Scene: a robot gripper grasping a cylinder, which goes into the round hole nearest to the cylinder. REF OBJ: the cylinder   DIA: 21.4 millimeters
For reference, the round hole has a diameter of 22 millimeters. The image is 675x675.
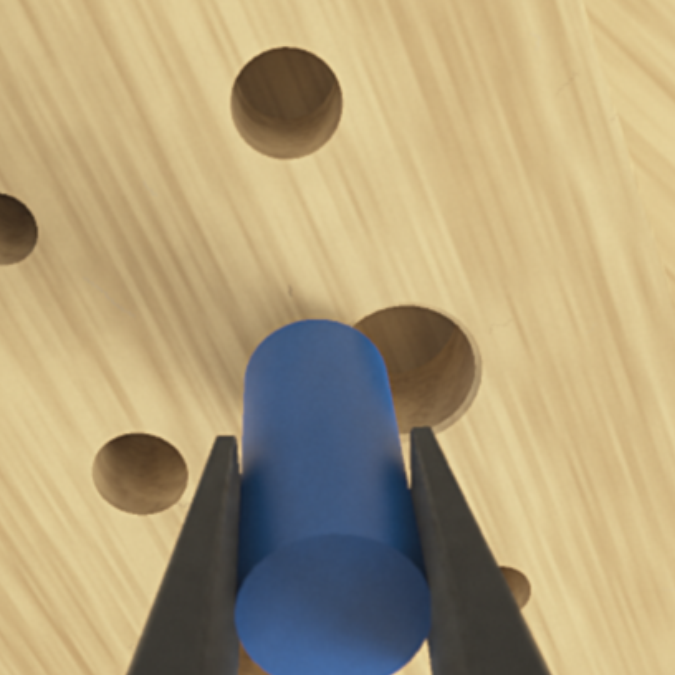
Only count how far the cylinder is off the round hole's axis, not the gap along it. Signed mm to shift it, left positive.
-13.3 mm

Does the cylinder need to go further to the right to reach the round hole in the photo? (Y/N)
Y
